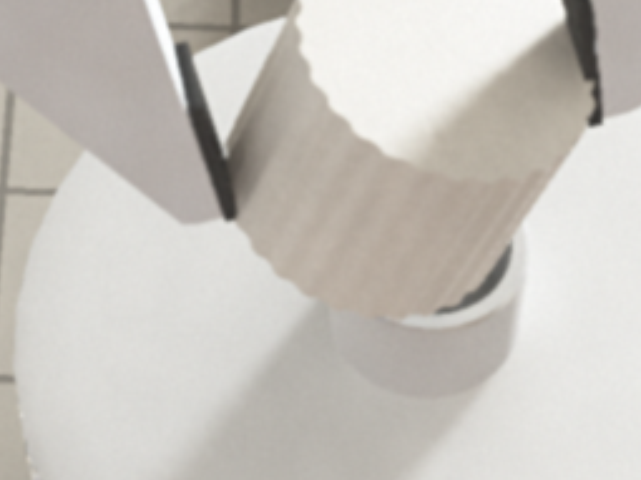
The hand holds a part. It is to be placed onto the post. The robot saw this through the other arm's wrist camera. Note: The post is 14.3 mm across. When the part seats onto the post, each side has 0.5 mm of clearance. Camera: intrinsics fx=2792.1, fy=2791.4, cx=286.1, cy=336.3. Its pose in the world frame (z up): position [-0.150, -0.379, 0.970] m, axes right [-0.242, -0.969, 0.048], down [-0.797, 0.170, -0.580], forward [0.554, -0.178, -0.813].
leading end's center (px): [363, 193]
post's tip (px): [430, 243]
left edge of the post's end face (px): [330, 238]
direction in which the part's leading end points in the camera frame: [-0.31, 0.51, 0.80]
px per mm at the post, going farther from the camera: 12.1

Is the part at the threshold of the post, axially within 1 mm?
no
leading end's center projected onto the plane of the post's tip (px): [361, 258]
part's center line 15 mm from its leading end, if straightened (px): [367, 69]

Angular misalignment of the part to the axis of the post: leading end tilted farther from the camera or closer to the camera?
closer

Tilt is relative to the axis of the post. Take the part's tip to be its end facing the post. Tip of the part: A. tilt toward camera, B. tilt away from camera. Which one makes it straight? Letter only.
B

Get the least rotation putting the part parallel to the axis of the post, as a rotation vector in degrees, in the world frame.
[-19, 1, -2]

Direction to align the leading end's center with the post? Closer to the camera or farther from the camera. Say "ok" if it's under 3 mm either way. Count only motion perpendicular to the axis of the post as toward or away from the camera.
ok

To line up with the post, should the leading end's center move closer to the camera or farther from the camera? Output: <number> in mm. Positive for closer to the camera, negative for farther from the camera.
-1.5

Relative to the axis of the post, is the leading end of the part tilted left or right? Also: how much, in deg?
left, 18°

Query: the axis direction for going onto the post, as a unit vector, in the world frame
[0.10, -0.08, -0.99]

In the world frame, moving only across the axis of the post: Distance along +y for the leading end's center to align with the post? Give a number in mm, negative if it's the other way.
-5.1
